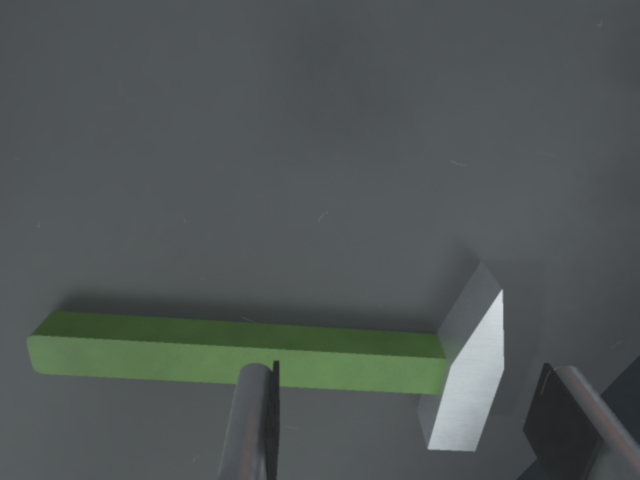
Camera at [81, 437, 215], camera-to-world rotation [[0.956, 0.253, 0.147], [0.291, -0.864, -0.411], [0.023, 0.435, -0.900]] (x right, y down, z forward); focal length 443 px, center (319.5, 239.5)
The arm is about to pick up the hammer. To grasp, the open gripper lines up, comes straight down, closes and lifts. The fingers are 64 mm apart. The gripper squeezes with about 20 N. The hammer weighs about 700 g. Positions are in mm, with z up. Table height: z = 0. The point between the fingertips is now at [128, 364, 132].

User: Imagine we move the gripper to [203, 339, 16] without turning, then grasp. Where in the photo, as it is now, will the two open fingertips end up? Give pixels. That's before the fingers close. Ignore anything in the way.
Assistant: [415, 293] and [533, 295]

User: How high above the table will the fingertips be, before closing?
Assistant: 16 mm

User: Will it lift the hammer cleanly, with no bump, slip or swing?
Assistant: No.

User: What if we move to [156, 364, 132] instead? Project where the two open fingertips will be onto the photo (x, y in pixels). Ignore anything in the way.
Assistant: [385, 417] and [626, 418]

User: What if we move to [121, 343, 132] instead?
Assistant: [232, 446] and [469, 447]
